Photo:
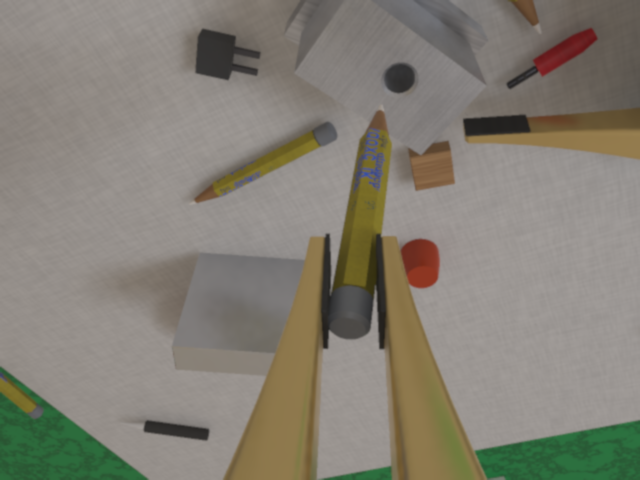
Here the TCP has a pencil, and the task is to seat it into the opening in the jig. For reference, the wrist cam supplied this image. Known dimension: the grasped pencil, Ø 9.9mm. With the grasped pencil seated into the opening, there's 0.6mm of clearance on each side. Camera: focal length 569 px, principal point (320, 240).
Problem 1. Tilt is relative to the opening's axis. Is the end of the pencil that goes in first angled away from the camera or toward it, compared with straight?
toward
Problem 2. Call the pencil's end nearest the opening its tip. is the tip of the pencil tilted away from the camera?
no
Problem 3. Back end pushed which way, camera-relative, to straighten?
Toward the camera.
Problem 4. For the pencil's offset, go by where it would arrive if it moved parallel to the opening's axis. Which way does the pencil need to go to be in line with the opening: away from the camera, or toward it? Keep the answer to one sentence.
It needs to go away from the camera.
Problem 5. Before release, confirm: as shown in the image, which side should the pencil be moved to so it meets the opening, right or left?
Right
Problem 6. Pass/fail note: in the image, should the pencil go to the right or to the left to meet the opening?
To the right
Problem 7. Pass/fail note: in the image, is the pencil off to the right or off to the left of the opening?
Off to the left
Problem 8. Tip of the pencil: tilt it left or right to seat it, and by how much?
Left by 7°
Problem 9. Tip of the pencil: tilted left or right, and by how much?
Right by 7°
